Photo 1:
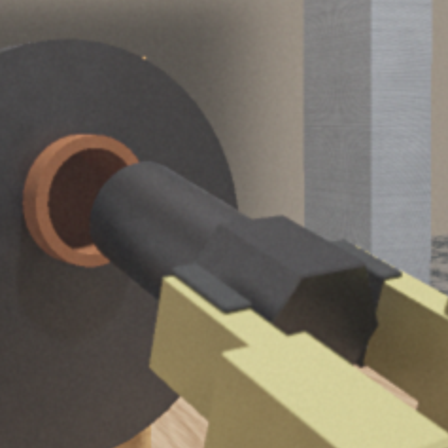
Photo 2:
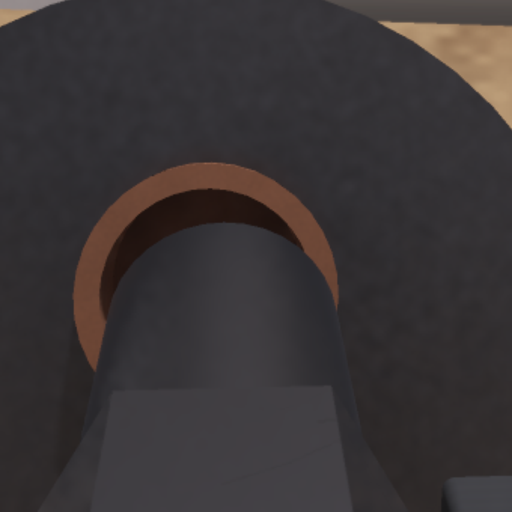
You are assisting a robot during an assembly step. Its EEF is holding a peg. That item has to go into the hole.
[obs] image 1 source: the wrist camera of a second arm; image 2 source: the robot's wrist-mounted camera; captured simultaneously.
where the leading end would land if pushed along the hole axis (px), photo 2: (222, 310)
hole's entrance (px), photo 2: (207, 295)
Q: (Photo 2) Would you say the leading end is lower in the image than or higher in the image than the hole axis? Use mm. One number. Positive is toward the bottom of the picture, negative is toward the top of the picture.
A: 2.1
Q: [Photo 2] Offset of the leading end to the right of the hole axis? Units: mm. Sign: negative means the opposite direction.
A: 2.1
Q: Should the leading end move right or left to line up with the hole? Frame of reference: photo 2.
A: left
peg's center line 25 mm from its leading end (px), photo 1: (192, 252)
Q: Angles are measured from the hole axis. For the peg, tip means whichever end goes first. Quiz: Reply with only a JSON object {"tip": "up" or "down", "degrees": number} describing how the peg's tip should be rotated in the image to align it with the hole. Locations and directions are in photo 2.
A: {"tip": "down", "degrees": 17.7}
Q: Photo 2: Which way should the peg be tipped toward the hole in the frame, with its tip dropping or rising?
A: dropping
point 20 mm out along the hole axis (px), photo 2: (206, 316)
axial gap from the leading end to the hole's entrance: 17.4 mm
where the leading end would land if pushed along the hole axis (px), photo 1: (101, 207)
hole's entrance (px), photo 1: (94, 200)
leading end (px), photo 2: (223, 330)
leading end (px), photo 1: (136, 212)
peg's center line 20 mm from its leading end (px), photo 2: (222, 416)
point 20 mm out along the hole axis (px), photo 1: (134, 206)
